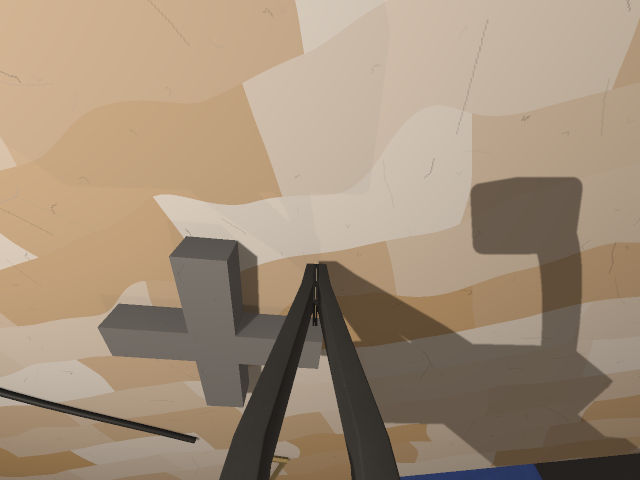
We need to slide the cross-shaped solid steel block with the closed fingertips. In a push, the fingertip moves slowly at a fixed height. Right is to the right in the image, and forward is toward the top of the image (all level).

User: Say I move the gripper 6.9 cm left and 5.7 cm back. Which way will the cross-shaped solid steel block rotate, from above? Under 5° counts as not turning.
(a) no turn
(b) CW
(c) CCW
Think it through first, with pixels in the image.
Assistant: The push goes from [316, 277] to [217, 340].
In the image, it goes mostly left.
The center of mass is at [219, 336].
The push's line passes through the center of mass.
Pushing left, through the center of mass, slides it with almost no turn.
Answer: a

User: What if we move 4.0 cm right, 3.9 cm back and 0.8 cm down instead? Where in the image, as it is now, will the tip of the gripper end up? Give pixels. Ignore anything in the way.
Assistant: [375, 314]

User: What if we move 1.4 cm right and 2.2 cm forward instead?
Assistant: [341, 246]
